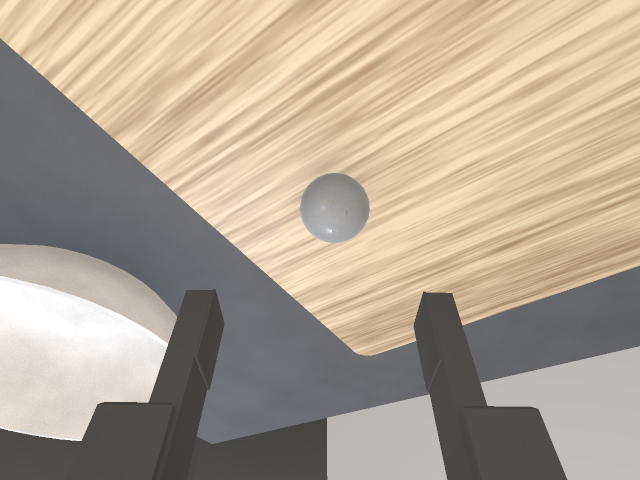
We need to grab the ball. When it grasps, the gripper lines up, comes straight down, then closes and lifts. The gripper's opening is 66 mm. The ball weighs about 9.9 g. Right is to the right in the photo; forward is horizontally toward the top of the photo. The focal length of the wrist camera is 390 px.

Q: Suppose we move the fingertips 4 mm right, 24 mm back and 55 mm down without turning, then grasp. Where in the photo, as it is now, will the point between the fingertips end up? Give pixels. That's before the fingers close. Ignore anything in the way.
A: [328, 246]

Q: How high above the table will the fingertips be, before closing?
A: 20 mm

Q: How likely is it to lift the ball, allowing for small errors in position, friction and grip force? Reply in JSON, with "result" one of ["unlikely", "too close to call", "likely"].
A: {"result": "unlikely"}

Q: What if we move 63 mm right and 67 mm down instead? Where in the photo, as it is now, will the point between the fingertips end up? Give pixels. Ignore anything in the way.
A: [456, 191]

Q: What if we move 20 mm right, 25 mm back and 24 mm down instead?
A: [367, 298]
